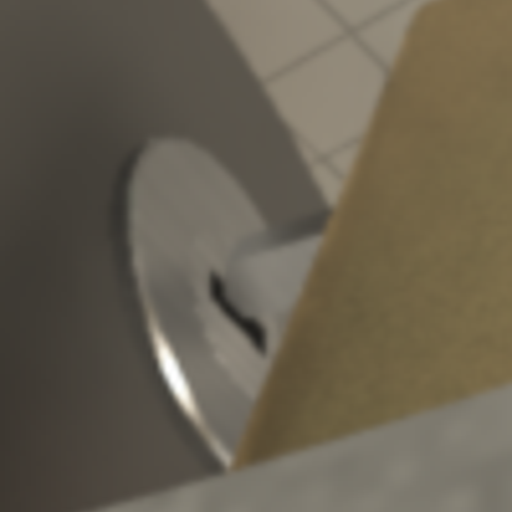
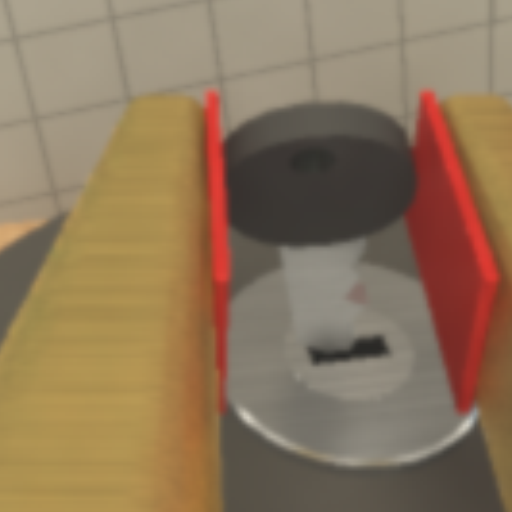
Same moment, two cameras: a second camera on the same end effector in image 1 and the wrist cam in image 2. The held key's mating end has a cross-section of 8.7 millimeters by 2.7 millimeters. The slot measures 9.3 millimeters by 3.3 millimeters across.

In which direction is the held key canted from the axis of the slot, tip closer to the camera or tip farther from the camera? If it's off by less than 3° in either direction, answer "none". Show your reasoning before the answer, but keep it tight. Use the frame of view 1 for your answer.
If it were straight, the held key would be seen about 68° from end-on
It's seen about 48° from end-on
Its rear end leans 68 - 48 = 20° closer to the camera, so its tip points farther from the camera
Answer: farther
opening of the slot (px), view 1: (238, 314)
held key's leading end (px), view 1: (239, 293)
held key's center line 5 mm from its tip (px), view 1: (284, 280)
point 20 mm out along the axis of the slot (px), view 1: (464, 228)
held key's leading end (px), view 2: (336, 339)
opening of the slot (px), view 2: (348, 350)
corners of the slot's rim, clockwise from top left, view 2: (305, 344), (382, 334), (392, 355), (312, 365)
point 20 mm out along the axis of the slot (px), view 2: (362, 212)
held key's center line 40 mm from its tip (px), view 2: (309, 135)
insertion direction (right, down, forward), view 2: [0.00, 0.87, 0.50]
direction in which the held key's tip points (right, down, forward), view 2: [0.17, 0.65, 0.74]
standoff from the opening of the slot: 0.8 mm
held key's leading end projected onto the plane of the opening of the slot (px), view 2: (335, 345)
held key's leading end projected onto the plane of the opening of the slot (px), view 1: (230, 297)
